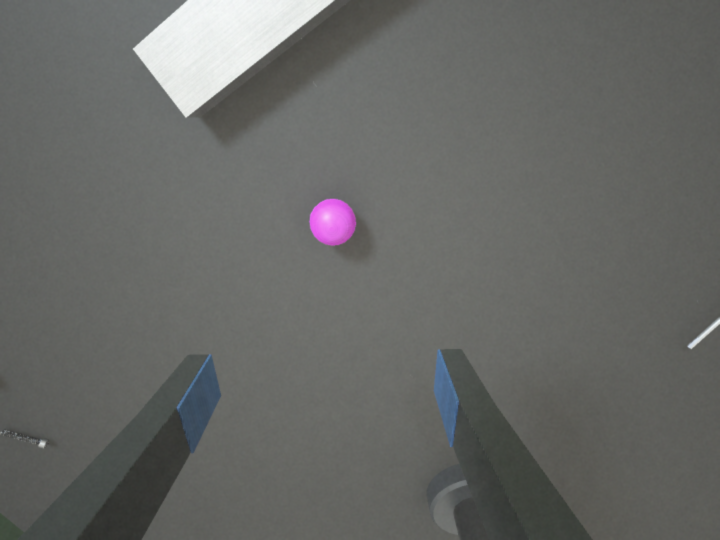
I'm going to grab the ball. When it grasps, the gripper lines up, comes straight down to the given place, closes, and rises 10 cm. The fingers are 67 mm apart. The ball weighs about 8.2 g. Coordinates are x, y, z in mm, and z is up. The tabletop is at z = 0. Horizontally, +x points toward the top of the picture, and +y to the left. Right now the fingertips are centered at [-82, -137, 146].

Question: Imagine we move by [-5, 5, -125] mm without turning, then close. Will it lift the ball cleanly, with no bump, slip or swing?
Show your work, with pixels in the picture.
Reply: Open fingertips: [281, 247] and [384, 245]
Their height above the table: 21 mm
Way in: clear.
The fingers overlap it by 7 mm from their tips.
They meet a corner or a slope.
That's too steep for friction to hold.
Answer: No.
